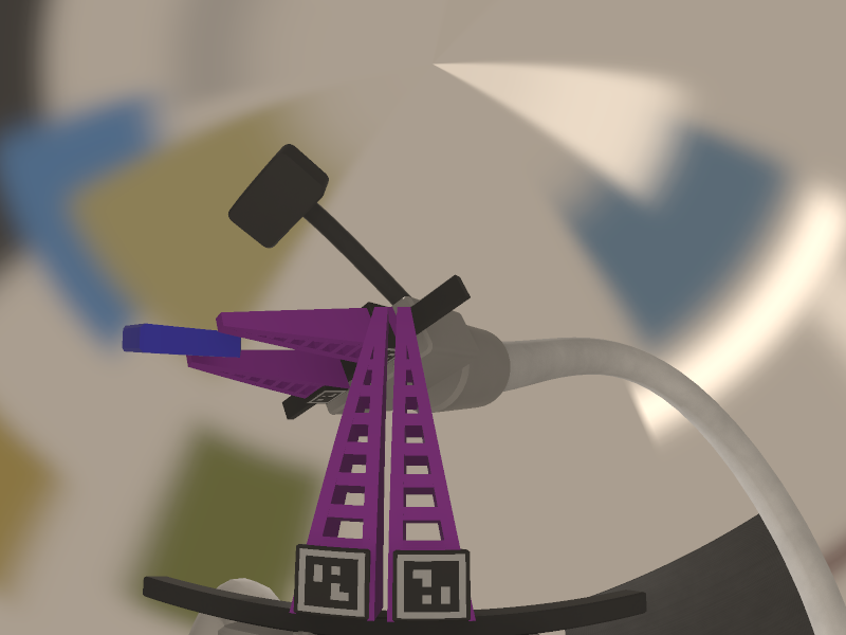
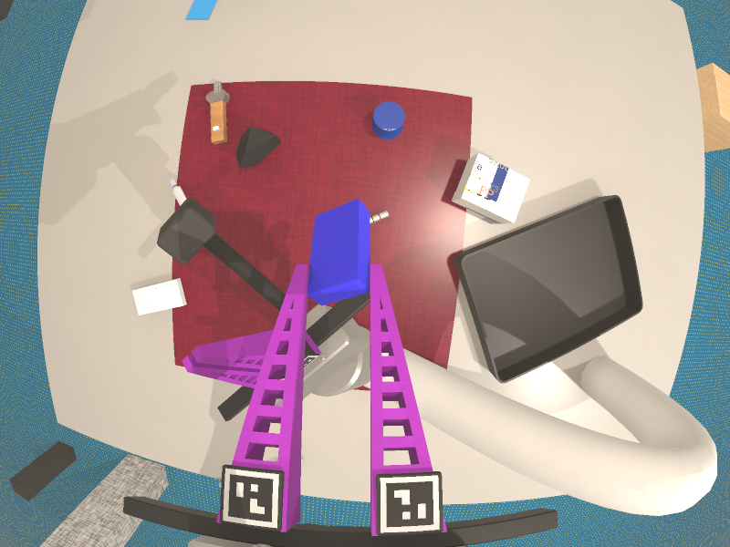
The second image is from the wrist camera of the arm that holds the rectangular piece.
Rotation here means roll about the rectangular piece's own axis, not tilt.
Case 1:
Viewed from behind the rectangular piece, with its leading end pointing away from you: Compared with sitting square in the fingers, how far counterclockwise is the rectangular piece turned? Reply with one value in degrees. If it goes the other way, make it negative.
29

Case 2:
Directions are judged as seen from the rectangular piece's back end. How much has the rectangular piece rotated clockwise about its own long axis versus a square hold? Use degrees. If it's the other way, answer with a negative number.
-29
